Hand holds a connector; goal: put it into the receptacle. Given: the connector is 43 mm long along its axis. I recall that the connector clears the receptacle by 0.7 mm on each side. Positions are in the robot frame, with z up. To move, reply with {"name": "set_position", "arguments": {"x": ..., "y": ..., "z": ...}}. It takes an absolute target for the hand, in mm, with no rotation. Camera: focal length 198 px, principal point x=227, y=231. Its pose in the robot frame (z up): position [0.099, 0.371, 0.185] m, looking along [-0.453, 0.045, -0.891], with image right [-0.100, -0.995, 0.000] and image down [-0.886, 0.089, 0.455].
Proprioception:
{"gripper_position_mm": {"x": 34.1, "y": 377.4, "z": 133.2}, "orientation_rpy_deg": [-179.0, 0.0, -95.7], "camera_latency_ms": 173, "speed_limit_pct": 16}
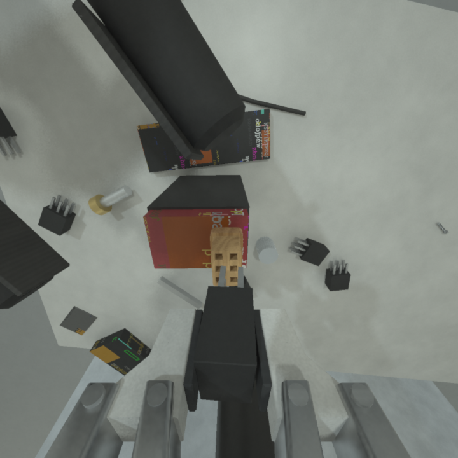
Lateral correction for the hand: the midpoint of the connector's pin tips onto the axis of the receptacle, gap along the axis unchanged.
{"name": "set_position", "arguments": {"x": 31.2, "y": 380.3, "z": 133.2}}
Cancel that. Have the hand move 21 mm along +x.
{"name": "set_position", "arguments": {"x": 55.1, "y": 377.4, "z": 133.2}}
